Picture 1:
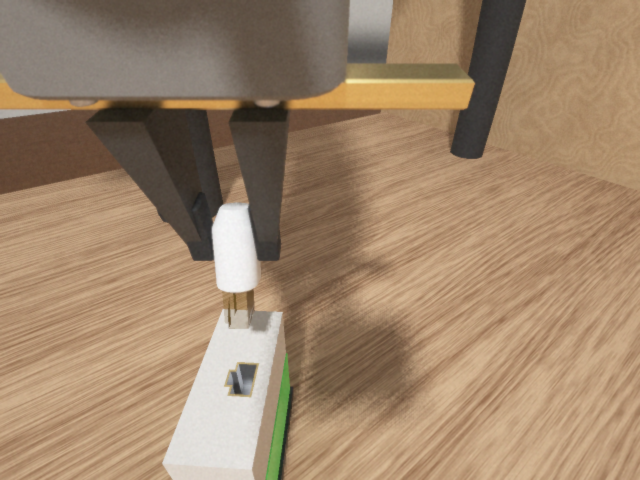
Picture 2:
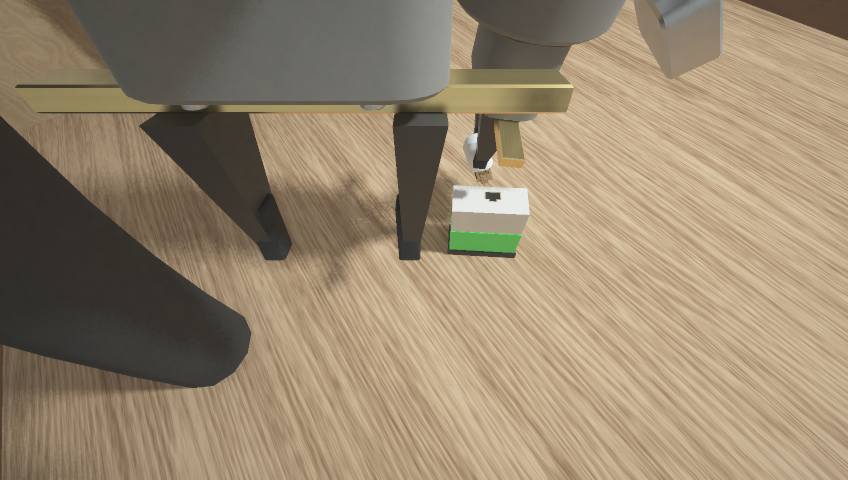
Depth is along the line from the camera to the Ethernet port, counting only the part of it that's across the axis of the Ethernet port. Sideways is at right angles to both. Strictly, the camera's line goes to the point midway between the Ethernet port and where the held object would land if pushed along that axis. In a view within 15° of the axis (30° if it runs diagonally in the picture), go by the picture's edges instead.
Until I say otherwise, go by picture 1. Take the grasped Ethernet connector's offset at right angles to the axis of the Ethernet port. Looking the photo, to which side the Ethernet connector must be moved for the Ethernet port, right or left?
Left
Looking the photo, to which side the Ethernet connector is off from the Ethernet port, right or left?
Right
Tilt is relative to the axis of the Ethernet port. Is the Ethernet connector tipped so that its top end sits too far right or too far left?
right
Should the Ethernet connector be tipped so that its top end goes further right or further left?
left
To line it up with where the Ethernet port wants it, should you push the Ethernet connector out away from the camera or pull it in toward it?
Pull in
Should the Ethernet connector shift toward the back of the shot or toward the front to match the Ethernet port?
Toward the front
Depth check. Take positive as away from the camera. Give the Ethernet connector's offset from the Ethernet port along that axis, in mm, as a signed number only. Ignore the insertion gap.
+9
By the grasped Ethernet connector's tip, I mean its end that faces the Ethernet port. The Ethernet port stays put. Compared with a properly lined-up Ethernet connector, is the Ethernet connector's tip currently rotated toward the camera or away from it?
The tip is rotated 16.1° toward the camera.
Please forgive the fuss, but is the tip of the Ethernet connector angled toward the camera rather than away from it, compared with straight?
Yes
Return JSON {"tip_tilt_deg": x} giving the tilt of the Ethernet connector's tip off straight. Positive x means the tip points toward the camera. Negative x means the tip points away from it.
{"tip_tilt_deg": 16.1}
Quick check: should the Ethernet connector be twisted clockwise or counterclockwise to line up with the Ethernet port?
clockwise
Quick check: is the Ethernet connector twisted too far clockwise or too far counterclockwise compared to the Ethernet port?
counterclockwise
